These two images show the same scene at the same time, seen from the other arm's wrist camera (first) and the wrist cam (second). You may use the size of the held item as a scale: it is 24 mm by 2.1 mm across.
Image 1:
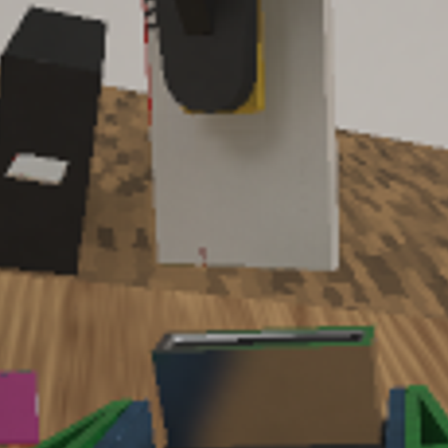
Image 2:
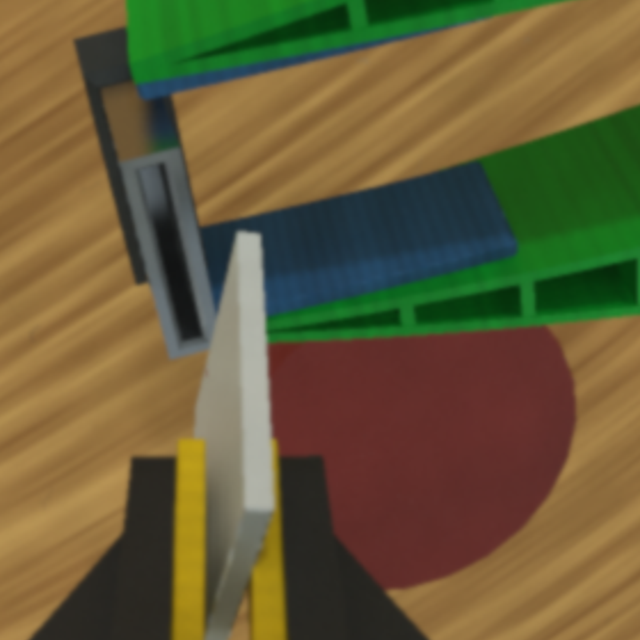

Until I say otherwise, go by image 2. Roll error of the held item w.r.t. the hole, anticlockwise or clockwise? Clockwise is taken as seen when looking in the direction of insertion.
clockwise
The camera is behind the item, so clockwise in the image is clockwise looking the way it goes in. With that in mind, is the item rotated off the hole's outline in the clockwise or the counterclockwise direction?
It's rotated off in the clockwise direction.
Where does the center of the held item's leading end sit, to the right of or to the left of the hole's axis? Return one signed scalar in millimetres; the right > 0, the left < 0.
2.8
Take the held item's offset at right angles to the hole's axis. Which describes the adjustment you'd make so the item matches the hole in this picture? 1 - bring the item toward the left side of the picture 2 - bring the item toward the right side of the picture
1
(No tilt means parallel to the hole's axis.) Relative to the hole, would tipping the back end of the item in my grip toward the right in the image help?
Yes
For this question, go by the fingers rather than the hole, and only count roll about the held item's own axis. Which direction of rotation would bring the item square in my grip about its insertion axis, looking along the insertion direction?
Counterclockwise
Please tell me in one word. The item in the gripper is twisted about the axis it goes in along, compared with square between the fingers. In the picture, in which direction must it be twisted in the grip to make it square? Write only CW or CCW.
CCW
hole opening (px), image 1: [265, 338]
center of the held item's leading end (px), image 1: [245, 266]
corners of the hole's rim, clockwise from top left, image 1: [174, 337], [361, 331], [359, 339], [168, 346]
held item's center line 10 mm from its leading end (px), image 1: [242, 182]
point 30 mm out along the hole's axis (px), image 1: [234, 99]
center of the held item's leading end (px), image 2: [225, 326]
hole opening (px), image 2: [174, 261]
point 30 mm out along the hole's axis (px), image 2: [243, 479]
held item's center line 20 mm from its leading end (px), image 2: [227, 485]
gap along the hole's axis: 10.8 mm
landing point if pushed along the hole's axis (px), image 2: [202, 257]
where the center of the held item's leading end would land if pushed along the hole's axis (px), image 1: [256, 348]
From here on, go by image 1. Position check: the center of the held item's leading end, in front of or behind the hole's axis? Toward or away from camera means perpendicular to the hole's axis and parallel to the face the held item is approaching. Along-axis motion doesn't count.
in front
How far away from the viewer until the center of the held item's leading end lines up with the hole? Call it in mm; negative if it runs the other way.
2.6
